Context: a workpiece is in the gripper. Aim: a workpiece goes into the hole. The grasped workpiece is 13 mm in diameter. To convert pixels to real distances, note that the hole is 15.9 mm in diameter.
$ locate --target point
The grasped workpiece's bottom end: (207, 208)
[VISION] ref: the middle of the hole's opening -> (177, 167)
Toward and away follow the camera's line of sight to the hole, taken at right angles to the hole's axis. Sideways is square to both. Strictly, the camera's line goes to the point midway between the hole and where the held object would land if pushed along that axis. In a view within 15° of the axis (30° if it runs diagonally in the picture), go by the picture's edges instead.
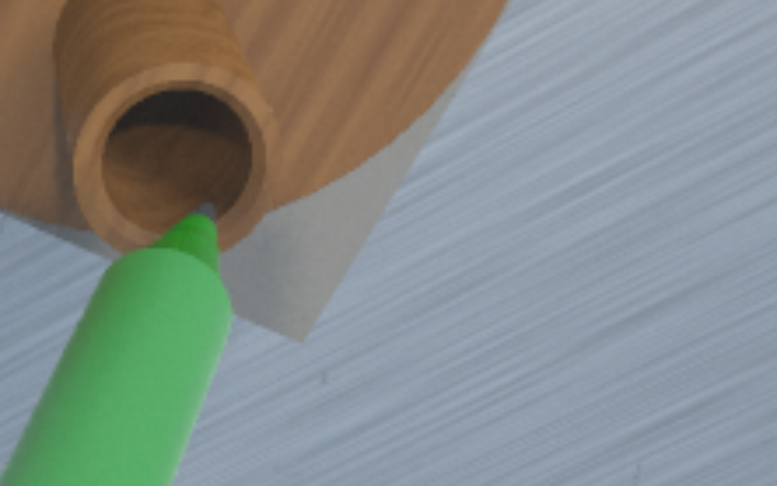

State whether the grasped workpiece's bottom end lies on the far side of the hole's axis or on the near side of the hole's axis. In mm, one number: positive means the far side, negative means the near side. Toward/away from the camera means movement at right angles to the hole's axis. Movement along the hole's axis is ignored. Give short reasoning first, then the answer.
Leading end at (207, 208), hole at (177, 167)
Gap along the axis ≈ 7.9 mm
Pushed straight in, it lands at (198, 180)
Its miss has a component of 19.5 px to the far side
Scale that way ≈ 9.05 px/mm
Offset = 19.5 / 9.05 = 2.2 mm
Answer: 2.2
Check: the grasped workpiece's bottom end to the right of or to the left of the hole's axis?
Right
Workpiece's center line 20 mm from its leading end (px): (164, 306)
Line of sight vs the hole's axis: 21°
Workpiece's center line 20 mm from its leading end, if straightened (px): (234, 287)
